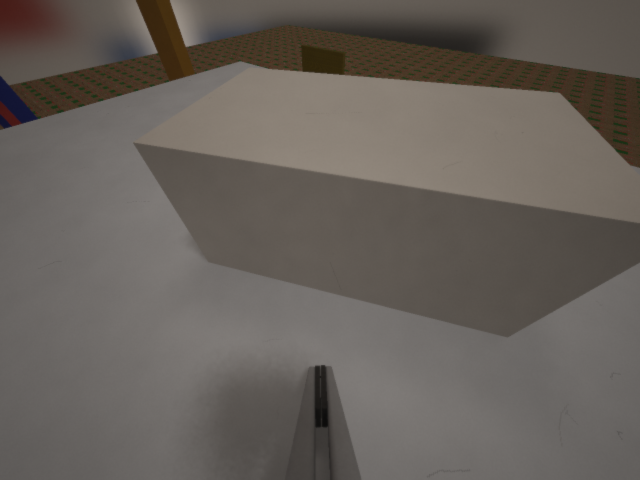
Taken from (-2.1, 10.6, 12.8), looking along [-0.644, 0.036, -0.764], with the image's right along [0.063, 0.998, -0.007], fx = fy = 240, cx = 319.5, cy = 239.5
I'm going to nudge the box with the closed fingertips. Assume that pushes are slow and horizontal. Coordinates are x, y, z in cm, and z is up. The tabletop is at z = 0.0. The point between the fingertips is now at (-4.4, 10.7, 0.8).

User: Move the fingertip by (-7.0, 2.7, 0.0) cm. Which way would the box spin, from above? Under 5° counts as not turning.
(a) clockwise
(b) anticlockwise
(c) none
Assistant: c
